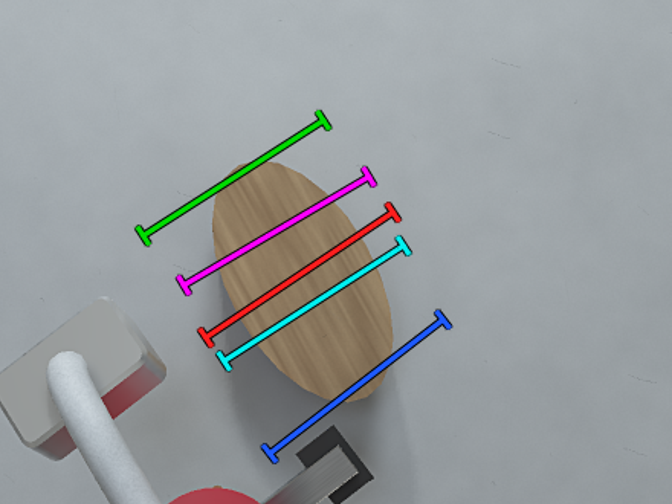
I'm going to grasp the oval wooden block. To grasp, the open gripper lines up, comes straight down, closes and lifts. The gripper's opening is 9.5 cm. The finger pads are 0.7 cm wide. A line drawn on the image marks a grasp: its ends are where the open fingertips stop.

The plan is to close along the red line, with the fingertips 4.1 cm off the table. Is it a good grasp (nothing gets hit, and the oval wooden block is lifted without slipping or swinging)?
Yes
